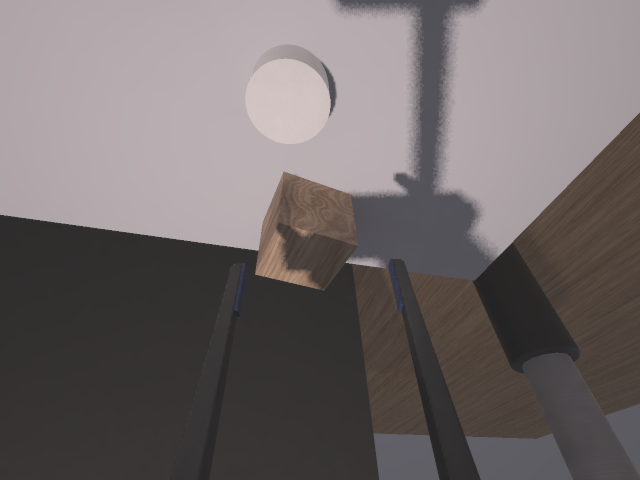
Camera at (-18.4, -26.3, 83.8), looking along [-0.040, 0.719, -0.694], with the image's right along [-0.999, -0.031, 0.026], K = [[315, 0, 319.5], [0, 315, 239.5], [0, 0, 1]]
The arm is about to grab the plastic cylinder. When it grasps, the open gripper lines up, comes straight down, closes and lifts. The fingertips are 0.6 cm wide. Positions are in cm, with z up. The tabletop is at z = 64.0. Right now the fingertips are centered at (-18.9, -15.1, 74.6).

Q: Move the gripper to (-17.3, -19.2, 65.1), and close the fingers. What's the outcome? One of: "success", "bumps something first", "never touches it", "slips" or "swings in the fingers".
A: success

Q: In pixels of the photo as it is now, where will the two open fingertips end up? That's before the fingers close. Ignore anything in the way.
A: (232, 92) and (345, 89)

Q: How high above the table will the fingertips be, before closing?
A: 1.1 cm
